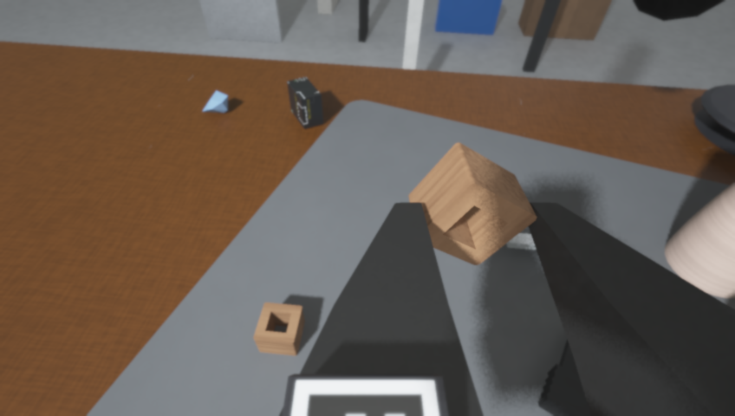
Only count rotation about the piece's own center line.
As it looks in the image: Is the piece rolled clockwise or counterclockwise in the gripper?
clockwise
